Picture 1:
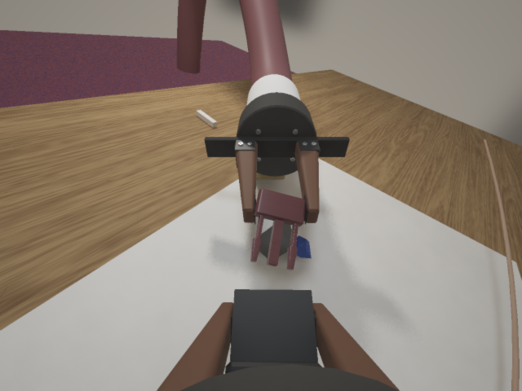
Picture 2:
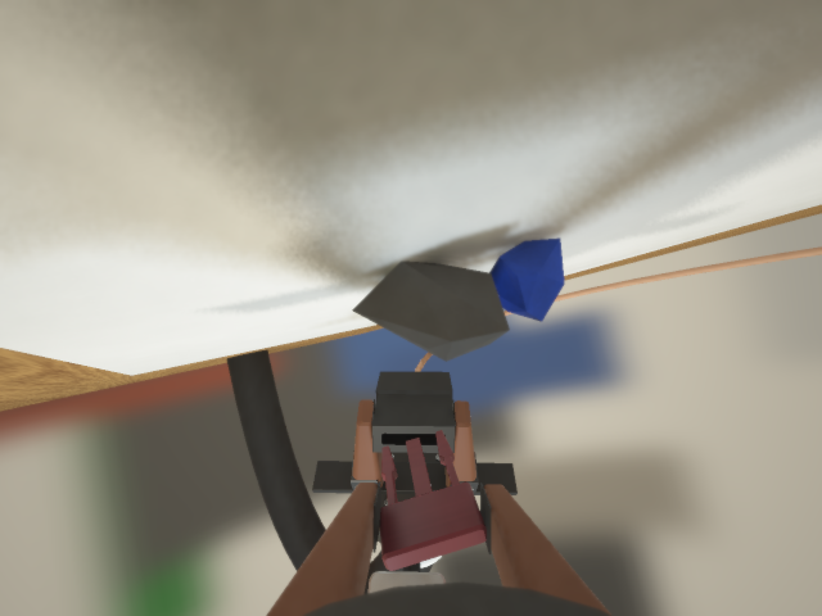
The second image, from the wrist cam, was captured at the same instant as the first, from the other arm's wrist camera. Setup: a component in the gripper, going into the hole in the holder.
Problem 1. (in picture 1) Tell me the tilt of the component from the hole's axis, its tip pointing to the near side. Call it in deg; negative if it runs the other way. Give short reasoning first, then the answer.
Tip at (271, 265)
30 mm back along its center line: (278, 219)
If it were straight, that would be at (271, 221)
The difference has a component of 1.9 px to the near side
At about 0.63 px/mm, that's 1.9 / 0.63 = 3.0 mm
Its rear end leans asin(3.0 / 30) = 6° that way, so its tip points to the far side
Final answer: -6
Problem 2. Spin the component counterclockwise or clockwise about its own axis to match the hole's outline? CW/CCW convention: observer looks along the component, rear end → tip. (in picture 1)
clockwise
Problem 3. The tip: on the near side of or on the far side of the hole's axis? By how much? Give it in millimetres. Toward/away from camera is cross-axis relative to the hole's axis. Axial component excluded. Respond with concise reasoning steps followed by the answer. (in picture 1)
Picture 1: tip at (271, 265), hole at (272, 291)
Picture 2: tip at (413, 443), hole at (413, 439)
Let g be the gap along the axis, d the offset away from picture 1's camera, and s the offset to the right in picture 1
s ≈ -0.1 mm
In picture 1 it looks 15.0 mm out along the axis: 0.99 g - 0.16 d = 15.0
In picture 2 it looks 1.5 mm out along the axis: 0.56 g - 0.83 d + 0.01 s = 1.5
Solving: g = 16.7 mm, d = 9.4 mm
Final answer: far side, 9.4 mm
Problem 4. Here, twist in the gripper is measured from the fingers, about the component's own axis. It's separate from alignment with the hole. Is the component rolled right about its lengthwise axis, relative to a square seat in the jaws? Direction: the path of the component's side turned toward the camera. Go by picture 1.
yes
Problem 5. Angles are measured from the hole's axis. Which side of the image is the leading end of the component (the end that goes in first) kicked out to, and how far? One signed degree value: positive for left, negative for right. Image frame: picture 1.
9°
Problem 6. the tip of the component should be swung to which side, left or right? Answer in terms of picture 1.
right
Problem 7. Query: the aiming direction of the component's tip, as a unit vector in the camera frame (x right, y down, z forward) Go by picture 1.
[-0.17, 0.89, -0.41]
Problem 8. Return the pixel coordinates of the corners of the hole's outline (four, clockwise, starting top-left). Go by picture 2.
(381, 433), (445, 434), (445, 445), (381, 444)
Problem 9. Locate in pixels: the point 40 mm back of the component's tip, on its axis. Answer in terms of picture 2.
(431, 526)
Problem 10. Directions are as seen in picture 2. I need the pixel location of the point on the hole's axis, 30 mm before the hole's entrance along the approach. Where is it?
(412, 484)
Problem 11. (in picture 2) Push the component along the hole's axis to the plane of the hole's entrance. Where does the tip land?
(413, 421)
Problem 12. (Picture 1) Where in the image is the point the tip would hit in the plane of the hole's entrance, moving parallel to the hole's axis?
(272, 294)
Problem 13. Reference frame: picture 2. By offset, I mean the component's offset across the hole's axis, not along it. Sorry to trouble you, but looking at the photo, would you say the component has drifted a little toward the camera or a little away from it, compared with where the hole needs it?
toward
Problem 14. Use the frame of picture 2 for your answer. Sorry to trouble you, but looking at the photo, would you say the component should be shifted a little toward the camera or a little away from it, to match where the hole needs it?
away
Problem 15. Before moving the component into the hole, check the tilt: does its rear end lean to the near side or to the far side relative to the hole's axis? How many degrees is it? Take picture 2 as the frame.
far side, 6 degrees
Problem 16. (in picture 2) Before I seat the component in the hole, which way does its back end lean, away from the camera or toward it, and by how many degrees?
Away from the camera, by 6 degrees.
